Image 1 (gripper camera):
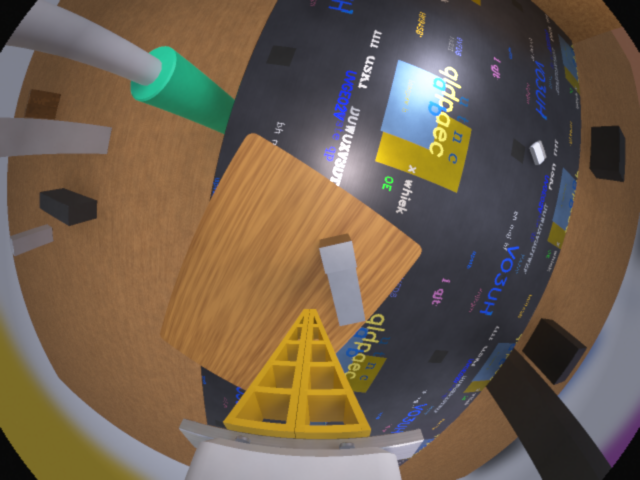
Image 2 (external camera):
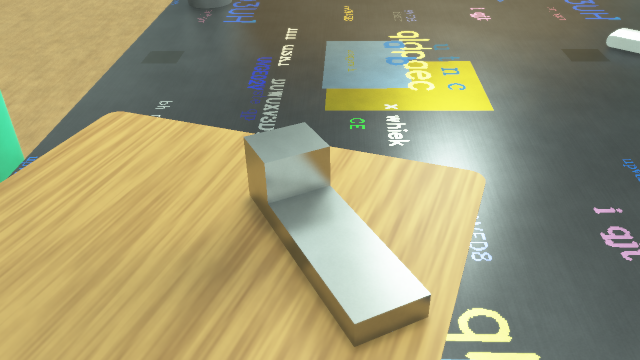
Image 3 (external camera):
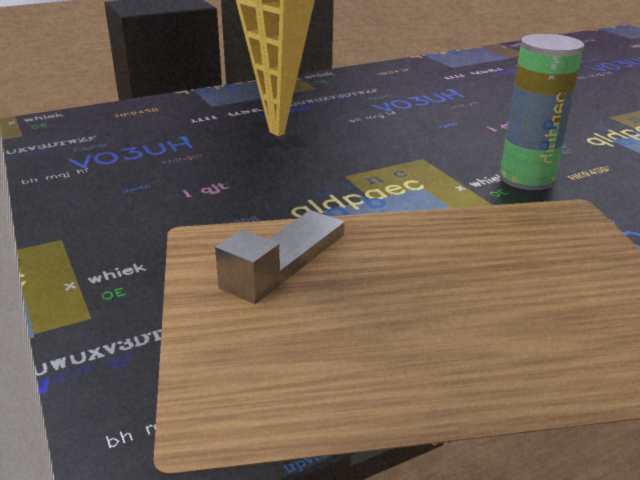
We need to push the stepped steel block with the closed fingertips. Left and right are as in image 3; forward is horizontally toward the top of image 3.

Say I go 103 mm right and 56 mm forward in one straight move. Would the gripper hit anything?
No.
